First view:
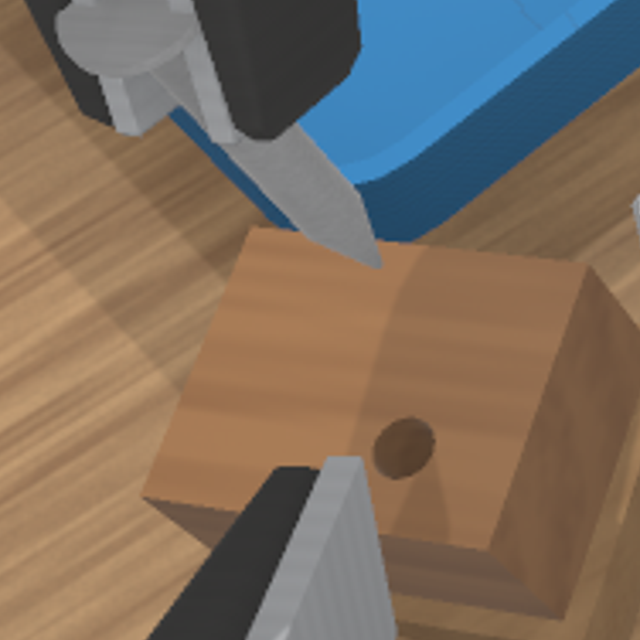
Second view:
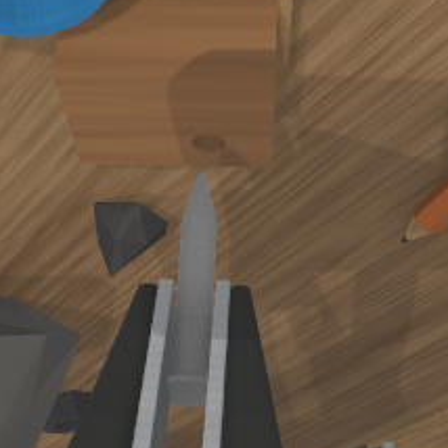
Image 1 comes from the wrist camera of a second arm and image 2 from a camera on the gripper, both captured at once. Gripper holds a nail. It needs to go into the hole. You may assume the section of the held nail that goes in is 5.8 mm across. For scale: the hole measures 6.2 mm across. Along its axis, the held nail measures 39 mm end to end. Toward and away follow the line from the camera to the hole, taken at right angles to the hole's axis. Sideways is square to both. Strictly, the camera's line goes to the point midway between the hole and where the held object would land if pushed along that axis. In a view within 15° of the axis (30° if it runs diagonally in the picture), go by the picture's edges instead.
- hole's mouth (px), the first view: [403, 448]
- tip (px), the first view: [378, 265]
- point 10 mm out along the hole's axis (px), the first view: [351, 398]
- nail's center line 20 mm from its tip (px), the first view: [264, 140]
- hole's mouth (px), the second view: [208, 143]
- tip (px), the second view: [202, 173]
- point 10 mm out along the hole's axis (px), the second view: [206, 190]
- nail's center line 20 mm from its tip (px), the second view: [195, 280]
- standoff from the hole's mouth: 13.2 mm
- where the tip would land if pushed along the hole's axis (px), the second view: [205, 107]
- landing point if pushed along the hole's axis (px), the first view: [444, 335]
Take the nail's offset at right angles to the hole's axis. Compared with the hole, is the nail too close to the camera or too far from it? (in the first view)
Too far
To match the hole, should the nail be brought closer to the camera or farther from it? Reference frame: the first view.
Closer
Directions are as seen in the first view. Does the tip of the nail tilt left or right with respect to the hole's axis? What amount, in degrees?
0°
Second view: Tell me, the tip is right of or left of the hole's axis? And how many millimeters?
0.8 mm left
